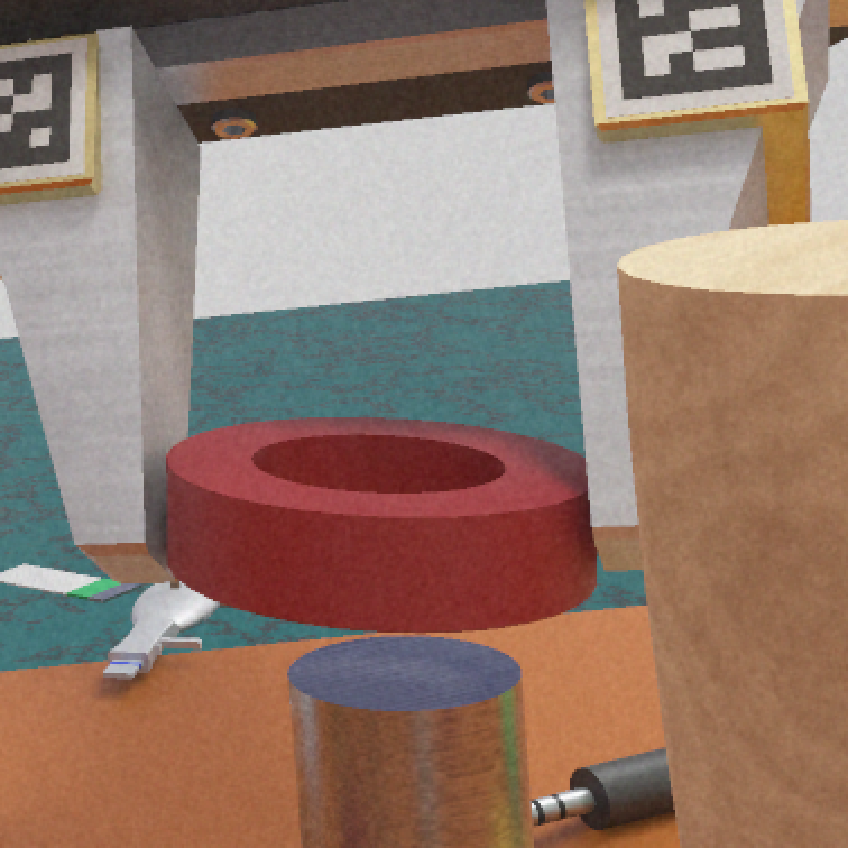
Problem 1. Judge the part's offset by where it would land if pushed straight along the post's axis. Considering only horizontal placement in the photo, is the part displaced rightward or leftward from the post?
It's displaced leftward.
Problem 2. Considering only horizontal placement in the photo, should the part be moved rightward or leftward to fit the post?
It should be moved rightward.
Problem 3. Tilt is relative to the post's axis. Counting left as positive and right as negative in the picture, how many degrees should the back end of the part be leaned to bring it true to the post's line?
4°
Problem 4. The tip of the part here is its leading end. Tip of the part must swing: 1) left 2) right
2
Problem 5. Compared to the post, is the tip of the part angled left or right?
Left.
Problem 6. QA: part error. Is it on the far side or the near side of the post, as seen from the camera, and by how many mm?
Near side, 9.6 mm
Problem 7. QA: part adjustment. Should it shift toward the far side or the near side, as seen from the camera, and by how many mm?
Far side, 9.6 mm
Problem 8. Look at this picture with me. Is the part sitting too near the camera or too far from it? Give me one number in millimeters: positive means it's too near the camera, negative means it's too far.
+9.6 mm
